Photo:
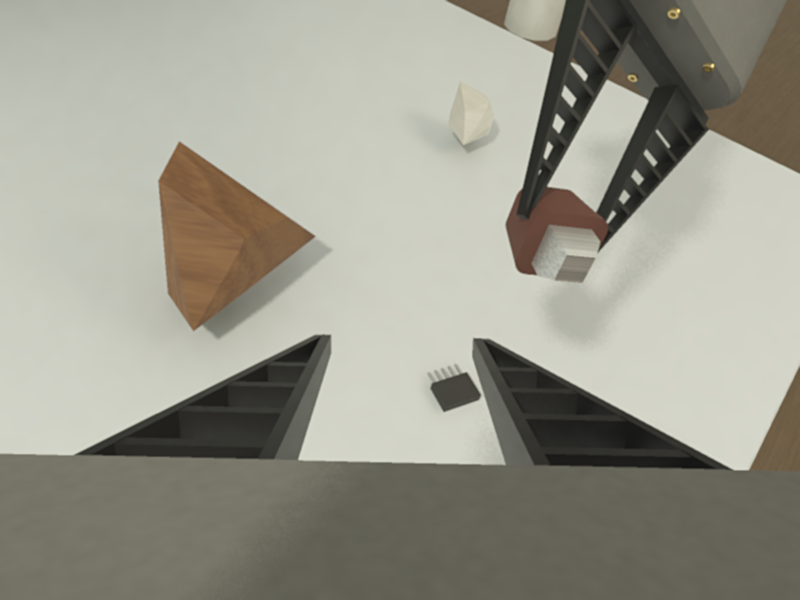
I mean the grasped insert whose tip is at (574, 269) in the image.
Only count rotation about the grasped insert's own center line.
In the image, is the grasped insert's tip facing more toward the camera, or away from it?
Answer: Toward
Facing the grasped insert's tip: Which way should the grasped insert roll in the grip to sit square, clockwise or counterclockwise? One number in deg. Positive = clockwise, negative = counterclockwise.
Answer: 32
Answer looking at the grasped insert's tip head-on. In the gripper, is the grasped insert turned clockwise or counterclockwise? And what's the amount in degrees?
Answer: Counterclockwise, 32°
